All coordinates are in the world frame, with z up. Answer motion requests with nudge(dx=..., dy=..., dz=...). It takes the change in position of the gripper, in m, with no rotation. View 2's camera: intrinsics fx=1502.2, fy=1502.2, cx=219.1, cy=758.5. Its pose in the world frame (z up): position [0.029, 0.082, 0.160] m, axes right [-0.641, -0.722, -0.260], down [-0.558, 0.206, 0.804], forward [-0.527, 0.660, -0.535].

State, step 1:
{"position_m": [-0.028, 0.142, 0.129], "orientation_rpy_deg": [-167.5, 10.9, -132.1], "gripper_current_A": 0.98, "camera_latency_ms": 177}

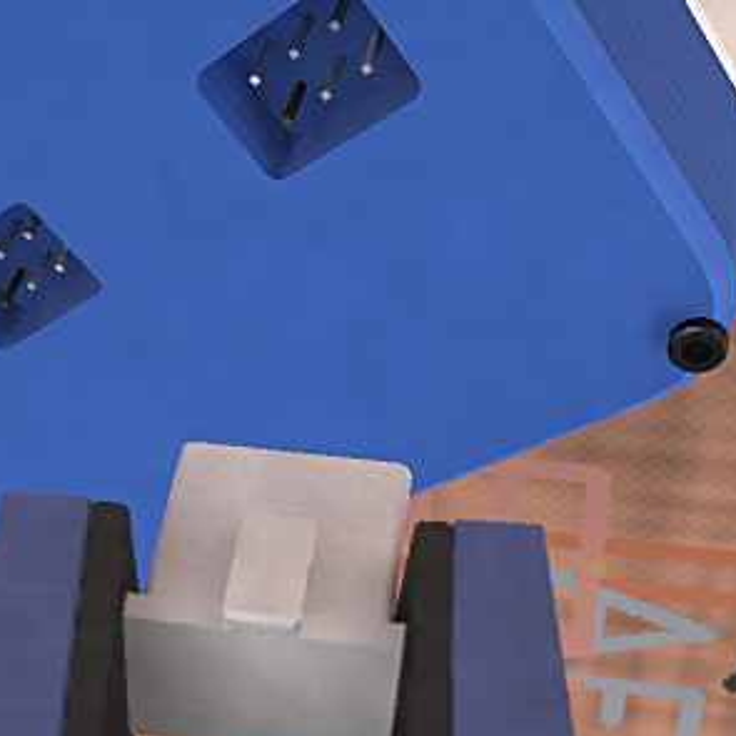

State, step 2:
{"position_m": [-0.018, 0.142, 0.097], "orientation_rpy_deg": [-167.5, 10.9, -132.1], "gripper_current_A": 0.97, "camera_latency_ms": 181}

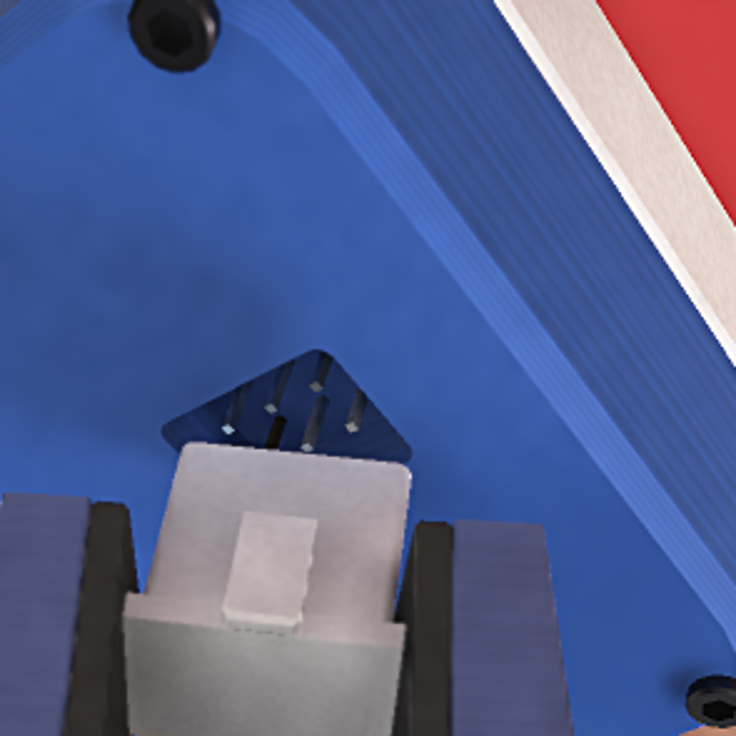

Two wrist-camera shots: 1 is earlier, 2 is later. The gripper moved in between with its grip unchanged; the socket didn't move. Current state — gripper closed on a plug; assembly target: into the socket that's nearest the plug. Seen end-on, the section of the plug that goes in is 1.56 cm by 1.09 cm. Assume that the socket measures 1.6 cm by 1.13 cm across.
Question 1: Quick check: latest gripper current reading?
0.97 A
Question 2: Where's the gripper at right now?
[-0.018, 0.142, 0.097]
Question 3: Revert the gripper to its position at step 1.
nudge(dx=-0.010, dy=0.000, dz=0.032)
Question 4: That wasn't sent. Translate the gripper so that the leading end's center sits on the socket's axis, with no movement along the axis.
nudge(dx=0.002, dy=0.001, dz=0.000)
